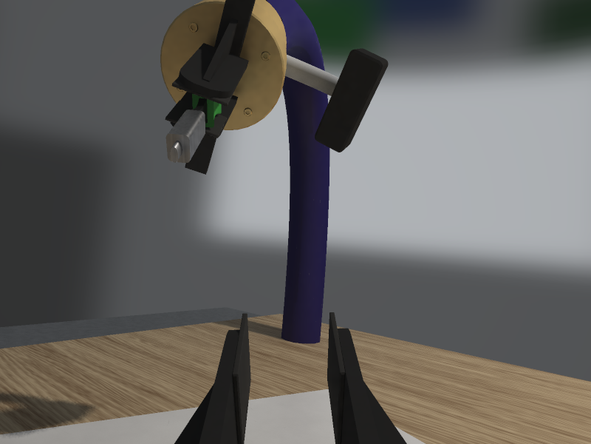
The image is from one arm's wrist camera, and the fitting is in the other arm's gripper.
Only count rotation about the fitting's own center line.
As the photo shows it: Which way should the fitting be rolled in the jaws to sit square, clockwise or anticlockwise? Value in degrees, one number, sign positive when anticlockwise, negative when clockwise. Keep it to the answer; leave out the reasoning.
-15
